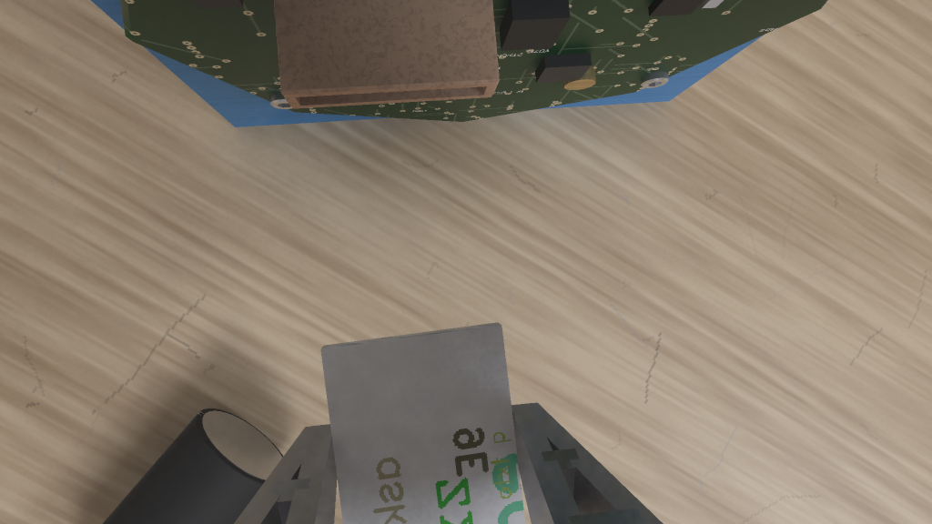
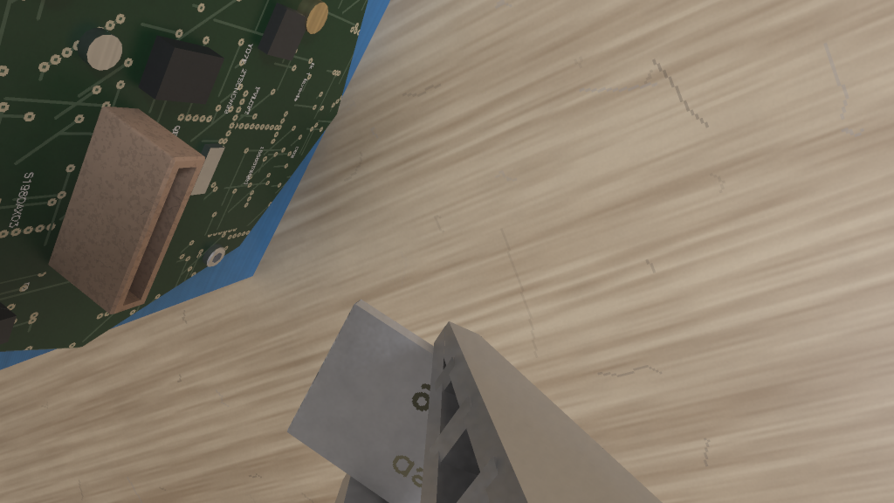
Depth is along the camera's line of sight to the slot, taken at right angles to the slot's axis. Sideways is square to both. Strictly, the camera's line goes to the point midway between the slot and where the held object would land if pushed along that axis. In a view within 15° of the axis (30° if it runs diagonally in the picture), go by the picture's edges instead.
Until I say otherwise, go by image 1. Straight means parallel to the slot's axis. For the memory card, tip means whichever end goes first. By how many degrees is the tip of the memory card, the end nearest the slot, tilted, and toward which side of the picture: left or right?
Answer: 2° to the left
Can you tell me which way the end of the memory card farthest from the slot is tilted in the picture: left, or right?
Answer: Right
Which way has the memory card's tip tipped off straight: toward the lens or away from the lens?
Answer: Toward the lens, by 3°.
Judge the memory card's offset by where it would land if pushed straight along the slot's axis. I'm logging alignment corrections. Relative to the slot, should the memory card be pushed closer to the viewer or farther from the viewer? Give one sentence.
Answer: It should be pushed farther from the viewer.
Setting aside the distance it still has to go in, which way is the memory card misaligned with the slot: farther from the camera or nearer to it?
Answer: Nearer
